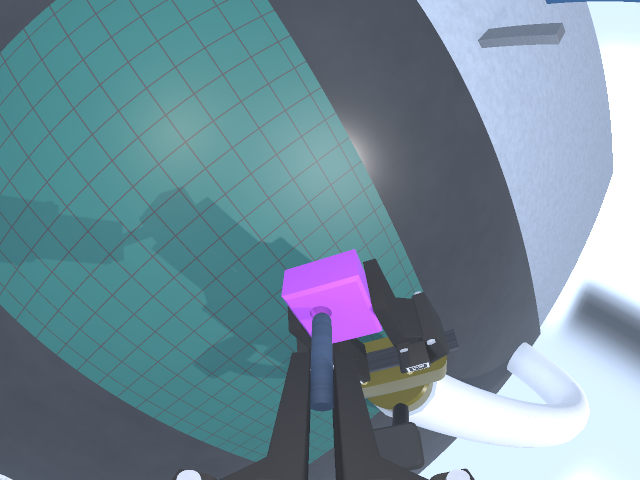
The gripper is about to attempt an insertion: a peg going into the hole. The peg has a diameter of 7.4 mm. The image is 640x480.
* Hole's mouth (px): (320, 313)
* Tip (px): (321, 314)
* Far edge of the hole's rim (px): (320, 320)
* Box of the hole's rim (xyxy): [309, 306, 331, 320]
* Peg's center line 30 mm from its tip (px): (321, 384)
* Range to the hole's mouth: 12.0 cm
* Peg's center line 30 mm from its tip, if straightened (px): (321, 384)
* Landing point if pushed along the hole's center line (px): (321, 313)
